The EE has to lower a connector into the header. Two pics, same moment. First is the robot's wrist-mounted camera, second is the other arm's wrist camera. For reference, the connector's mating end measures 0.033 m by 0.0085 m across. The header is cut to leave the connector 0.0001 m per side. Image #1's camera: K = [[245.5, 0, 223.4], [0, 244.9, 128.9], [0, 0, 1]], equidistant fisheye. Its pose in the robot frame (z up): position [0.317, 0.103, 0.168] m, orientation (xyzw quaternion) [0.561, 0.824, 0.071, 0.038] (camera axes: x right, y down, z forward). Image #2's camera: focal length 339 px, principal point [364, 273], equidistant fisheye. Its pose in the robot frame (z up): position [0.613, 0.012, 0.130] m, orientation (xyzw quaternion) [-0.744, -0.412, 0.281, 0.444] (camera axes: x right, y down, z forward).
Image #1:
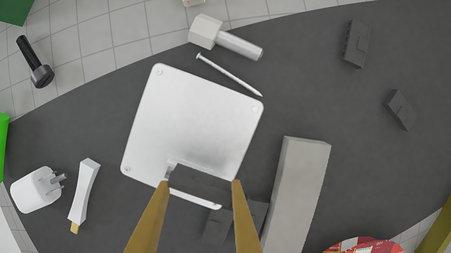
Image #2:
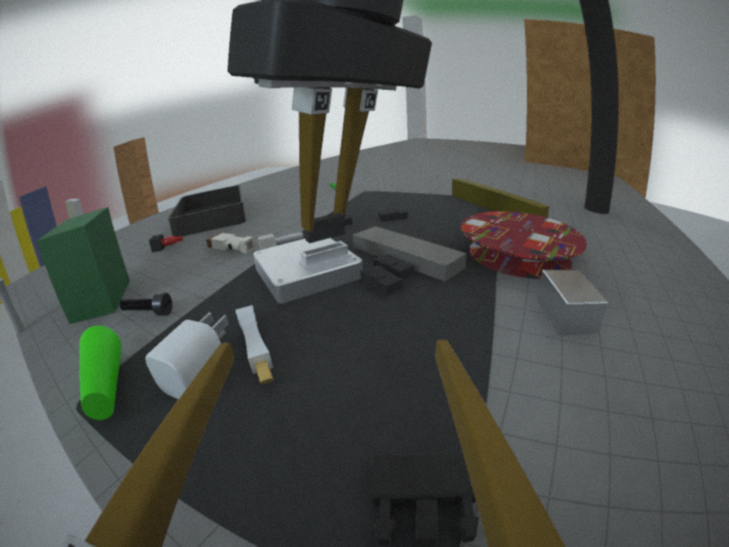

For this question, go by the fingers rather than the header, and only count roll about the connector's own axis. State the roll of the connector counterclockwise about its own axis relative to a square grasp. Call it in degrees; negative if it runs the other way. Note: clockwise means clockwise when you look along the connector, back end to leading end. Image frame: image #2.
-22
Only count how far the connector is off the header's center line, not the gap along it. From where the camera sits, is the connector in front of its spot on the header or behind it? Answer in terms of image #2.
behind
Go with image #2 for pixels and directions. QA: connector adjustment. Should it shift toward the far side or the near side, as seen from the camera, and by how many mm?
Near side, 8.3 mm
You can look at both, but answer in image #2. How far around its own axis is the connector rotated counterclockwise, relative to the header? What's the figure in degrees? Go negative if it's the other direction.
1
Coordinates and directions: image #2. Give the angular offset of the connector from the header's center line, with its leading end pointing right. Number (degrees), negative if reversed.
0
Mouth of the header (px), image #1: [191, 181]
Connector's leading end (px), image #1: [202, 178]
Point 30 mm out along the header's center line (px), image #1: [184, 202]
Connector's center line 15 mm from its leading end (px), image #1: [200, 188]
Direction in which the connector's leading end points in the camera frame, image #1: [-0.01, -0.17, 0.99]
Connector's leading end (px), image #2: [325, 237]
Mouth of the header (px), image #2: [323, 248]
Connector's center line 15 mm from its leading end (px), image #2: [323, 220]
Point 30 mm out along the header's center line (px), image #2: [320, 213]
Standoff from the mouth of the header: 6.2 mm
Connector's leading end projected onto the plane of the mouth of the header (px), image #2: [326, 244]
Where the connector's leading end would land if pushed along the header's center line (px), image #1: [203, 174]
